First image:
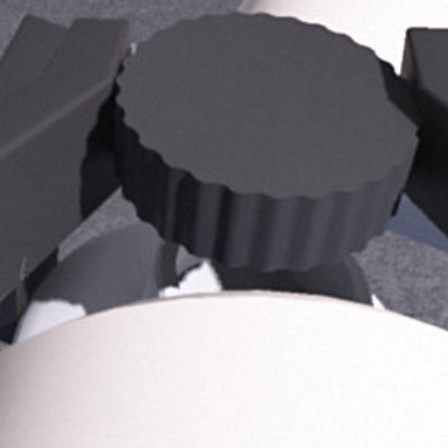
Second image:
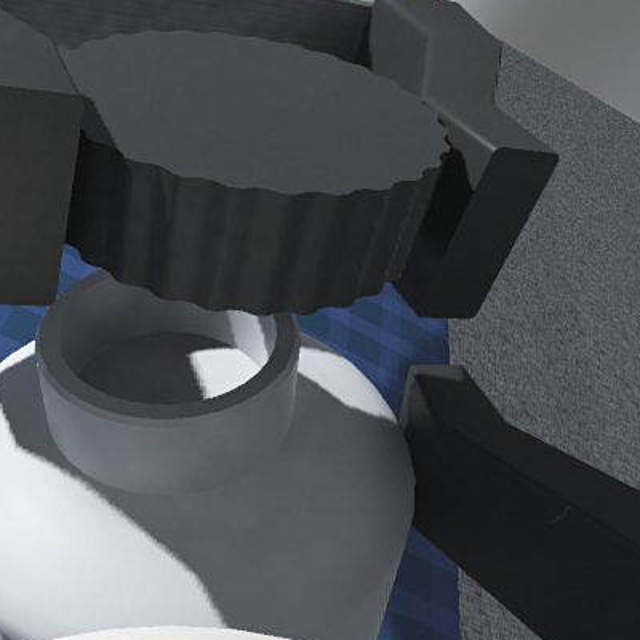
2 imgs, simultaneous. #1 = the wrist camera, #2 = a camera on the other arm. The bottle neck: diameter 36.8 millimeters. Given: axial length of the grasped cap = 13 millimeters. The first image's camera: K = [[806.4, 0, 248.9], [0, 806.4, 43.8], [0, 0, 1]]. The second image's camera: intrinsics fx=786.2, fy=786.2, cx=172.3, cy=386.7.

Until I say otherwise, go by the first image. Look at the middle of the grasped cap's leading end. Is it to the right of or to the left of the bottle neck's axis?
left
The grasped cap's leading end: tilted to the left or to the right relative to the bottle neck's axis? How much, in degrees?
right, 8°
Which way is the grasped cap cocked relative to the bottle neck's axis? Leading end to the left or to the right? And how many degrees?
right, 8°
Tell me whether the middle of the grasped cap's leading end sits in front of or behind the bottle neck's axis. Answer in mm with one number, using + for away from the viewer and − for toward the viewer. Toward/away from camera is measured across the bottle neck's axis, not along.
+2
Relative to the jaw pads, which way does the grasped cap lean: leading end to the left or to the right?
left
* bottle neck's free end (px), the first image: (267, 276)
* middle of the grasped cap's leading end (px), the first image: (259, 160)
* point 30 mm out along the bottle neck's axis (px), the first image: (324, 137)
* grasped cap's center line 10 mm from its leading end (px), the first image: (267, 108)
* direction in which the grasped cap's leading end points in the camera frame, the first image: [-0.11, 0.83, 0.54]
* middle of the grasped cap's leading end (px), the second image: (227, 207)
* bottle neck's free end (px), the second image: (167, 328)
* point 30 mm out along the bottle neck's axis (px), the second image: (159, 119)
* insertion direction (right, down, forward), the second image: [0.02, 0.73, 0.68]
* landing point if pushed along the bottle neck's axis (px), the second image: (224, 336)
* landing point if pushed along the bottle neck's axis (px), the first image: (227, 248)
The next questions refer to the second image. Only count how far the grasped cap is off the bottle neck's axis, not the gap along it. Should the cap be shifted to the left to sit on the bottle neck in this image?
Yes
